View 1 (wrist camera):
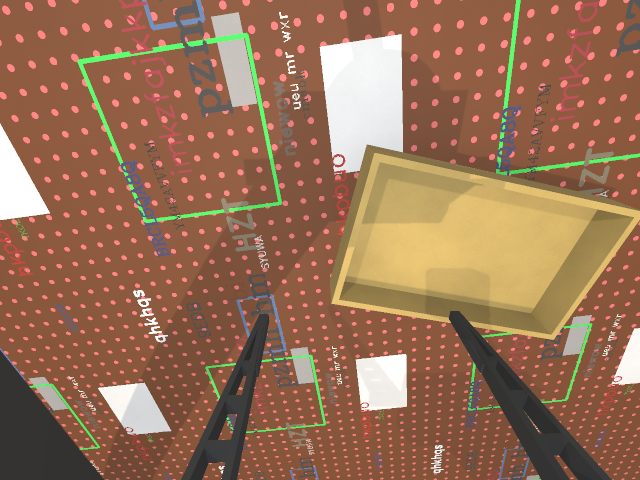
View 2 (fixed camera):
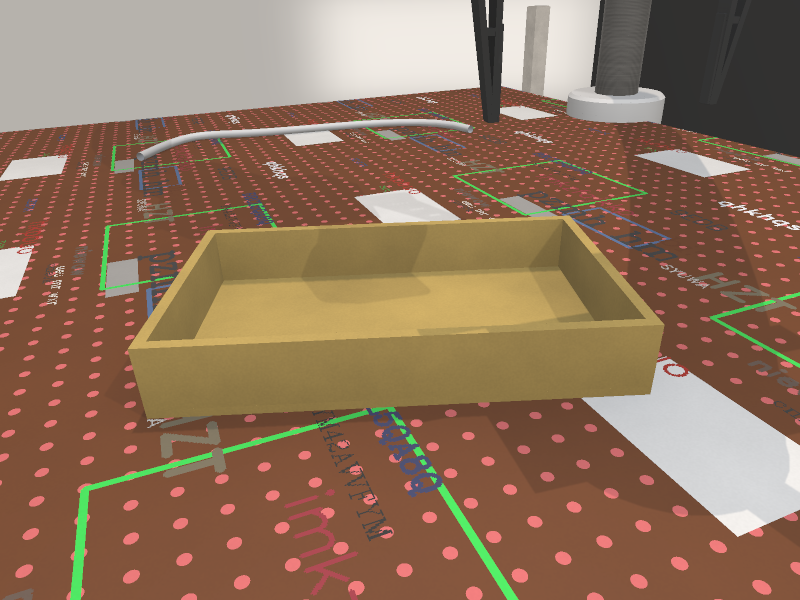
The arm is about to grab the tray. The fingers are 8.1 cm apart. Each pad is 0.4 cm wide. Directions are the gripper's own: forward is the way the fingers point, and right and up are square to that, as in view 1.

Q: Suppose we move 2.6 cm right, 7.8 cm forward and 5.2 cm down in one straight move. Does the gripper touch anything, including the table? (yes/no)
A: yes

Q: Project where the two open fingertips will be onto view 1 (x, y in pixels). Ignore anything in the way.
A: [322, 302] and [430, 300]

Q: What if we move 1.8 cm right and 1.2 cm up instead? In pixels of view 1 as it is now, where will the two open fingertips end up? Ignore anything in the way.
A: [307, 295] and [494, 292]

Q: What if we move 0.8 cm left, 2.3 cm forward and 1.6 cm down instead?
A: [262, 313] and [413, 311]

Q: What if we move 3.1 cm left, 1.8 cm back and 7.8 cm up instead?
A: [126, 146] and [413, 143]

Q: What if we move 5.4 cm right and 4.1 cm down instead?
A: [381, 379] and [539, 376]
